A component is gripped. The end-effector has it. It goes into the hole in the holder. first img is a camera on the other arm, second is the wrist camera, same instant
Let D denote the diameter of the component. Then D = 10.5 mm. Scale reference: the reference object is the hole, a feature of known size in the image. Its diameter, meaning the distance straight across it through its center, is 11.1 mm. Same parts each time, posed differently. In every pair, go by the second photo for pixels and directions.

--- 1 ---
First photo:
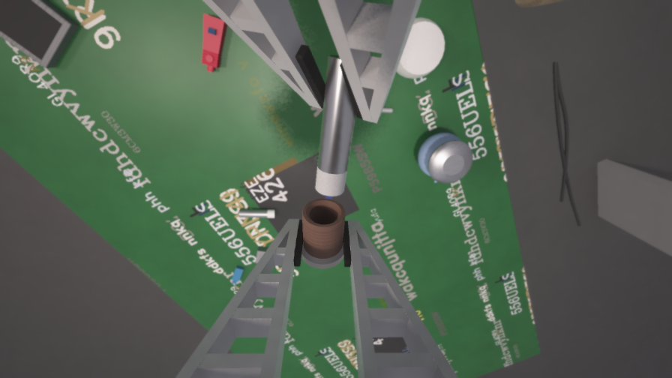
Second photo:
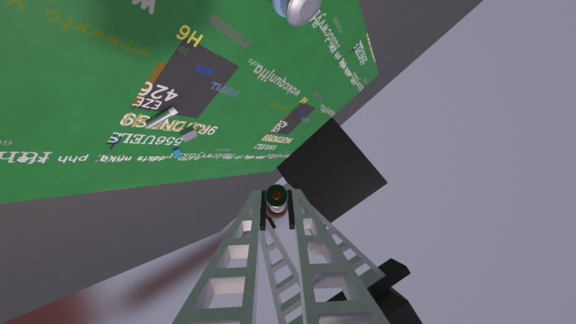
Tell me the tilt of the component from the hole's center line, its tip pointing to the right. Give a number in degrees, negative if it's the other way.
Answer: 1

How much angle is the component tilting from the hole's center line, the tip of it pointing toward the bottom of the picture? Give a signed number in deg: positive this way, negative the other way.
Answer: 10

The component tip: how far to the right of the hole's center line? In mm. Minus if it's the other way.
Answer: 0.9

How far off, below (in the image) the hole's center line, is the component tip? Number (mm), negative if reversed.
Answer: -2.2

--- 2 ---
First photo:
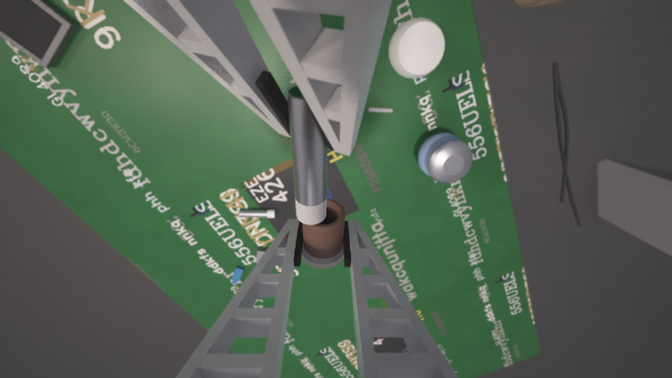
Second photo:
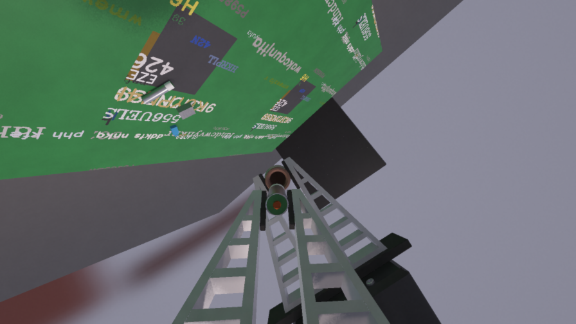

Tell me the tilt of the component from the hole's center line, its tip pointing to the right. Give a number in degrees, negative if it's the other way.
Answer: 0

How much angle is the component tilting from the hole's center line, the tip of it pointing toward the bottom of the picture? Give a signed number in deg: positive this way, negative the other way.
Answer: -1

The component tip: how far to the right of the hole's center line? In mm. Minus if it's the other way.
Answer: -0.7

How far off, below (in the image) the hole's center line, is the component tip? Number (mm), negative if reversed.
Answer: 7.4

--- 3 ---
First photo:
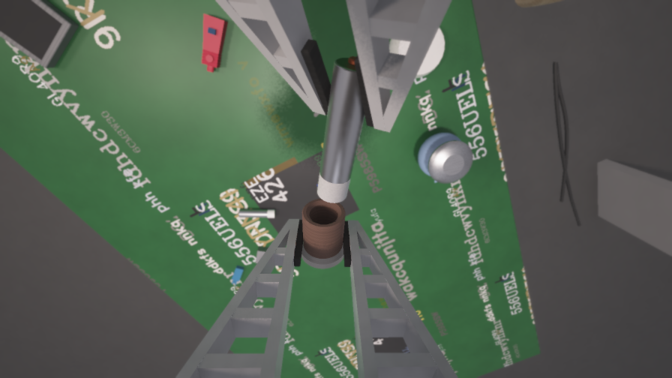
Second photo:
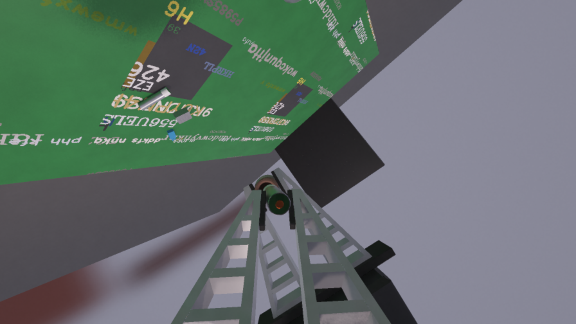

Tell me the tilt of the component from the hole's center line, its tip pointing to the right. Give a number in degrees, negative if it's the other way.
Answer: -6

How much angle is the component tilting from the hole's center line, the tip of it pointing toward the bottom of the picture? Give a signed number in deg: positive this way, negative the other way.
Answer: 0

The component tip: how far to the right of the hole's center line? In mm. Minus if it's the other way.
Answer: 3.3

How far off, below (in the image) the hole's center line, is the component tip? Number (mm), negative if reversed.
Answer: 0.2

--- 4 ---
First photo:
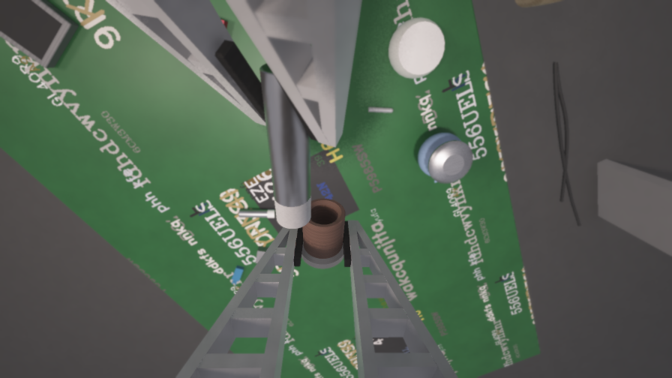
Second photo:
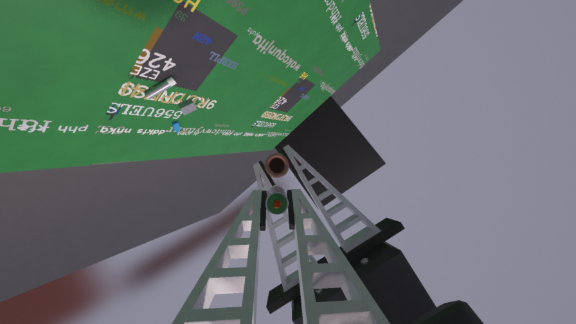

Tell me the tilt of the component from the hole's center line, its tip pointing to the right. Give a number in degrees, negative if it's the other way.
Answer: 0

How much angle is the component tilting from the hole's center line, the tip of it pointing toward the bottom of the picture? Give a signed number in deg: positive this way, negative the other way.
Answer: 0

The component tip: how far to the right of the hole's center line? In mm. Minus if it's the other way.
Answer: -0.2

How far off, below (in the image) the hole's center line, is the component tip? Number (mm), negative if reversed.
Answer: 17.9

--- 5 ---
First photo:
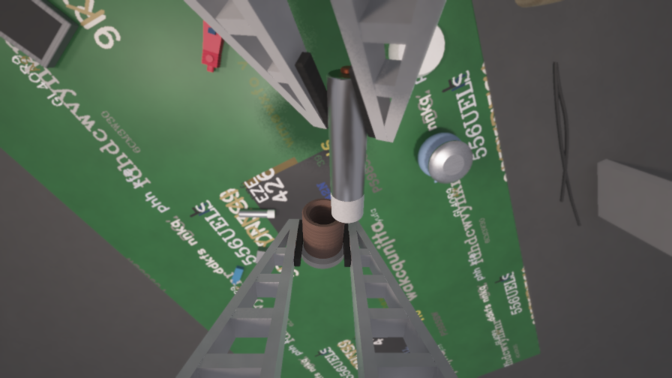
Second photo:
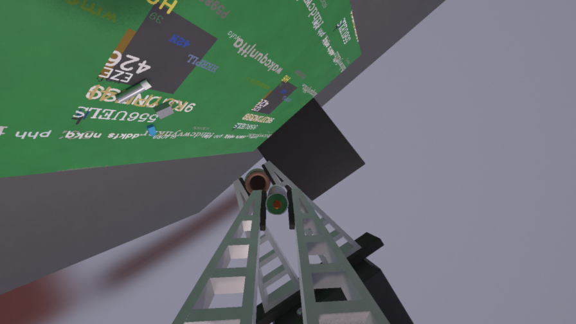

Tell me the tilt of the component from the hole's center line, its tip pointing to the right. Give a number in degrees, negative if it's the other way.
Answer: 4

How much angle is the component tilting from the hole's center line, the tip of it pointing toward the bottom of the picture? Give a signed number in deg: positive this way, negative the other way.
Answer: 0

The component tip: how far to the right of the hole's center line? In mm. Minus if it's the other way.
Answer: 12.1

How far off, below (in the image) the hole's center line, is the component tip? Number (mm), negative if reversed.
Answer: 5.2

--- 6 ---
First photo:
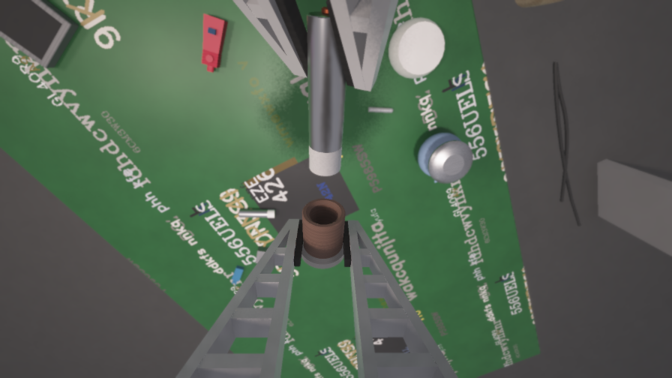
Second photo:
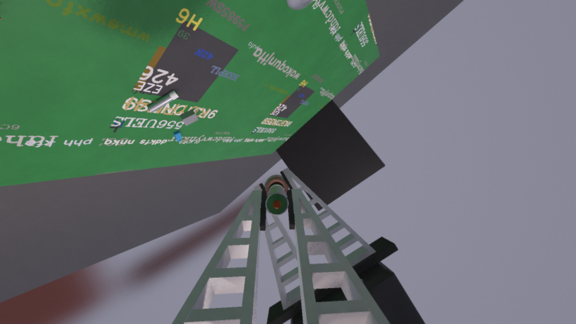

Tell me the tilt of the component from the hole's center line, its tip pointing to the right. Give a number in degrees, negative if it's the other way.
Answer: 0

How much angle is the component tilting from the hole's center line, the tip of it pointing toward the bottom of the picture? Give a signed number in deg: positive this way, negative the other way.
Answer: 0

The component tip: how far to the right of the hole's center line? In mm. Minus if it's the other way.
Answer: 0.0

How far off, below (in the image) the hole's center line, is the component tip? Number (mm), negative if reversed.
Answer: 0.0
